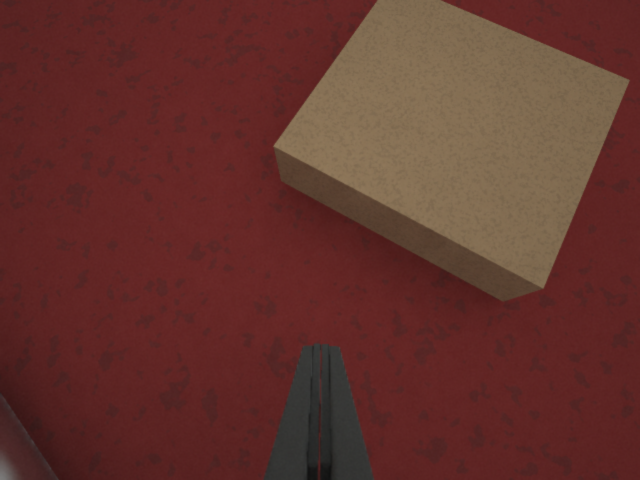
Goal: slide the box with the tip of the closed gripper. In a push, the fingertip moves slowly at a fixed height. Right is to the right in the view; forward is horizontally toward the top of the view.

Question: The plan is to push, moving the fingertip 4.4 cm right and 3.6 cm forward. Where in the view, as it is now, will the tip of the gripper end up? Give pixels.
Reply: [486, 214]

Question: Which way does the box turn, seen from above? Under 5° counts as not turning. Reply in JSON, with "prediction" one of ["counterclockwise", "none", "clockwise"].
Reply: {"prediction": "counterclockwise"}
